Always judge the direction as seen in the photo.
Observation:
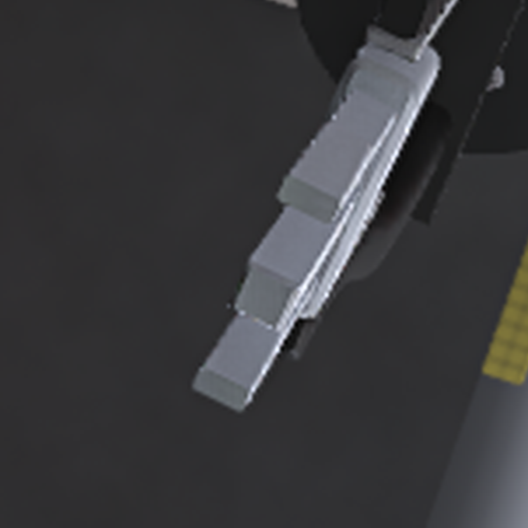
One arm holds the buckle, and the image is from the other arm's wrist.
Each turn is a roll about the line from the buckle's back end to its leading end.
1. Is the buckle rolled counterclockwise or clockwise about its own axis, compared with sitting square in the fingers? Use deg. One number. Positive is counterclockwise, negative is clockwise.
-4
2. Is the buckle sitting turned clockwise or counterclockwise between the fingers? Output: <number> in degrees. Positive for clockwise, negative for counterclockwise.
4
